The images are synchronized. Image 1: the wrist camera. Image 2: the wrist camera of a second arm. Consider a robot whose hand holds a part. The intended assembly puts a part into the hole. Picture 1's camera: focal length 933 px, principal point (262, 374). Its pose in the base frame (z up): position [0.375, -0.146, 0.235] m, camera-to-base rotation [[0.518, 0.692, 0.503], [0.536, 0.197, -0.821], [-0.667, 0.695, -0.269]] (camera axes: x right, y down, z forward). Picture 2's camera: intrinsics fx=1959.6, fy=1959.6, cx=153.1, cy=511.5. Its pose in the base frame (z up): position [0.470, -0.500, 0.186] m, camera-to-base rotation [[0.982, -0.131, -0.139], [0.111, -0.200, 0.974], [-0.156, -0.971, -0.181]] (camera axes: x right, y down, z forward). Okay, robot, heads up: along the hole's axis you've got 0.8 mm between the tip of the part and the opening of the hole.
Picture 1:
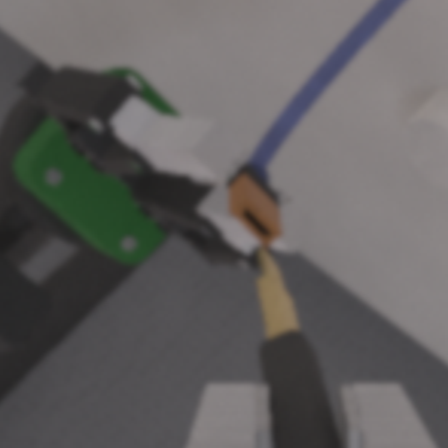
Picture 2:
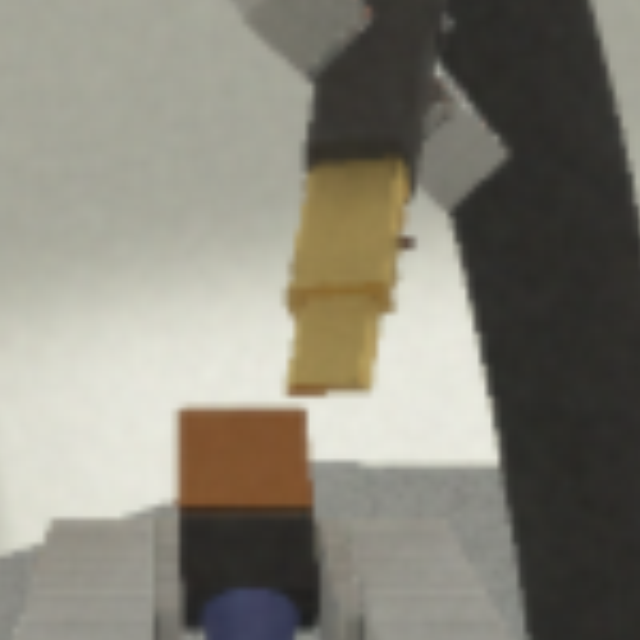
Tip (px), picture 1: (267, 259)
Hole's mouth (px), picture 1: (256, 223)
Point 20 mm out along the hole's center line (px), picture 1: (260, 267)
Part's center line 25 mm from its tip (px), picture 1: (283, 333)
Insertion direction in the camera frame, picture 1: [-0.05, -0.56, 0.82]
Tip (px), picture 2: (325, 389)
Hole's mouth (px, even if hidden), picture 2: (241, 424)
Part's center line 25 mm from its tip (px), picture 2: (353, 213)
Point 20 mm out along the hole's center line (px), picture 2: (235, 286)
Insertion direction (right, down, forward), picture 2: [0.00, 0.73, -0.69]
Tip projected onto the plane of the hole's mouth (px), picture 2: (326, 395)
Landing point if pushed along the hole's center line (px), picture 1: (267, 257)
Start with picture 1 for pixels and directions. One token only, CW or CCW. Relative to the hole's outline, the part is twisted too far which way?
CW
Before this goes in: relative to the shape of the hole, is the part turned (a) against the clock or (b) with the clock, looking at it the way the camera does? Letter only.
b
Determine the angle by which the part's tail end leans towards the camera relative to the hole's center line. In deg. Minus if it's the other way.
-9.3
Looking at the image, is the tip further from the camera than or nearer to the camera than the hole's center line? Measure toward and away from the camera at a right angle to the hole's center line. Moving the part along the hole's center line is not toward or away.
Further
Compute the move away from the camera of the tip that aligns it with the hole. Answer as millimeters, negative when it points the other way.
-8.5
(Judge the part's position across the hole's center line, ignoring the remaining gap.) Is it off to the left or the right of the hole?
right
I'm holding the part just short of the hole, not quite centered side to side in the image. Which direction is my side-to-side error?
Rightward.
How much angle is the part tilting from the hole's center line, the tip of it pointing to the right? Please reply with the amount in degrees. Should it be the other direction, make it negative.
-3.6
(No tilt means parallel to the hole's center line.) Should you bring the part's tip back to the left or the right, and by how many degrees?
The right, 3.6°
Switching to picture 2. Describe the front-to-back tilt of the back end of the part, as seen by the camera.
Leaning toward the camera
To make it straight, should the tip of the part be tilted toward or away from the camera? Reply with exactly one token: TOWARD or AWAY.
TOWARD
